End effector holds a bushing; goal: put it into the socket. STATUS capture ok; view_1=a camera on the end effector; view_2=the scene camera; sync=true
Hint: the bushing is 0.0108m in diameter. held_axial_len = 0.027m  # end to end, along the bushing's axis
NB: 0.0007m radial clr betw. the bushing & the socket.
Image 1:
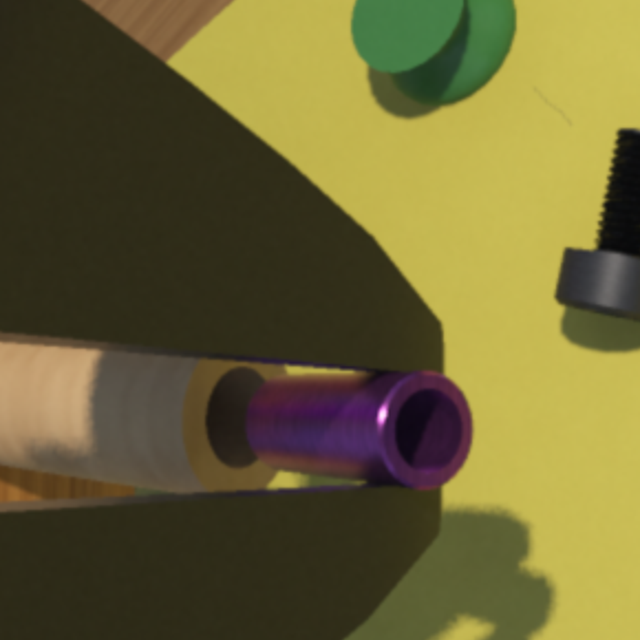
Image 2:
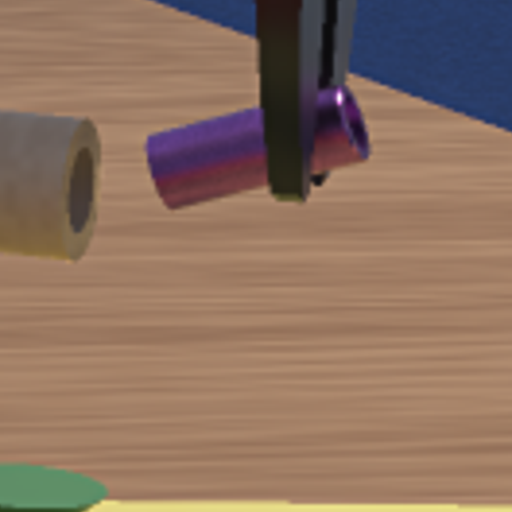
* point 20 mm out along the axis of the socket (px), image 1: (373, 428)
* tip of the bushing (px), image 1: (288, 422)
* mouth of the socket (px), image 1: (241, 417)
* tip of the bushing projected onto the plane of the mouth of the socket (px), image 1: (219, 417)
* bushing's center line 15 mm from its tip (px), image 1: (360, 426)
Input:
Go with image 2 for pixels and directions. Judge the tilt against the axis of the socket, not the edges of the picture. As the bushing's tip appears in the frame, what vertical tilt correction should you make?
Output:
Tip tilted up
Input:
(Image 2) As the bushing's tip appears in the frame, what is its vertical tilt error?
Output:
Tip tilted down
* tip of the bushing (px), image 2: (161, 172)
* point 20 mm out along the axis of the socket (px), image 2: (227, 206)
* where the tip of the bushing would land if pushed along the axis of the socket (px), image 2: (82, 163)
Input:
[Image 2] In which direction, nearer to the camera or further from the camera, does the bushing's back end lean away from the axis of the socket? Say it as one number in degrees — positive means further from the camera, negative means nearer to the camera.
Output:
-3
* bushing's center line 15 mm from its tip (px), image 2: (268, 144)
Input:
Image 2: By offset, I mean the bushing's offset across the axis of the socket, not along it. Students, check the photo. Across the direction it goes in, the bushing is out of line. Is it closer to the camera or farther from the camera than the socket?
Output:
Closer
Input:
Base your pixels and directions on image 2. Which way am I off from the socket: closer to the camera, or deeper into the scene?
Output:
Closer to the camera.
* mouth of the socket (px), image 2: (81, 190)
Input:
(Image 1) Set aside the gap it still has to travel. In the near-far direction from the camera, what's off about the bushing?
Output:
It's too near the camera.
